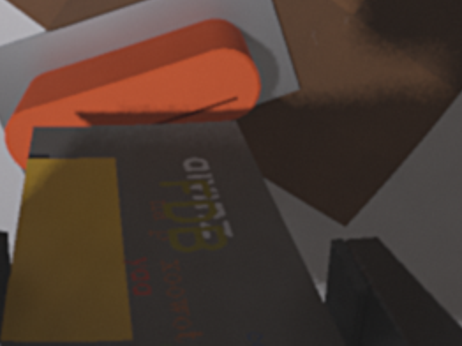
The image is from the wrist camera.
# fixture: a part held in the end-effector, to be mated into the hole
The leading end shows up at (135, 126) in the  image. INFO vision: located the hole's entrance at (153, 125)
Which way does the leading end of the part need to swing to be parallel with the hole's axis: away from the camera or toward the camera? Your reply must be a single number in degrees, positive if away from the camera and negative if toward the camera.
2

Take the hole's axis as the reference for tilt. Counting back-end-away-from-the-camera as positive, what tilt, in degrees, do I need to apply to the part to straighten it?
-2 degrees

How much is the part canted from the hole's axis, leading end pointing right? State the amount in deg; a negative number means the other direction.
-6

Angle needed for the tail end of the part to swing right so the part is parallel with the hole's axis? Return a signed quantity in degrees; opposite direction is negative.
-6

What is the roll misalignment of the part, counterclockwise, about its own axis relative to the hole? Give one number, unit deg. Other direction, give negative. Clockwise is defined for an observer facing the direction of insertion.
-20

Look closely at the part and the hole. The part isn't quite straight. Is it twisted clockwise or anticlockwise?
clockwise

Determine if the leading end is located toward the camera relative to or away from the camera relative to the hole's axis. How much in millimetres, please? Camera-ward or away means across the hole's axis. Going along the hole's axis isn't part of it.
Toward, 11 mm

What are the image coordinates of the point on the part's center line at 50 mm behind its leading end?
(153, 240)

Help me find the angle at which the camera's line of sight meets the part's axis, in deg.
28 degrees

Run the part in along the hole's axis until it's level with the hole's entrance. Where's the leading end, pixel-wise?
(138, 92)

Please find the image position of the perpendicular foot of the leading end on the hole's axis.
(151, 162)

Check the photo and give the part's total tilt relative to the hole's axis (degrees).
7 degrees
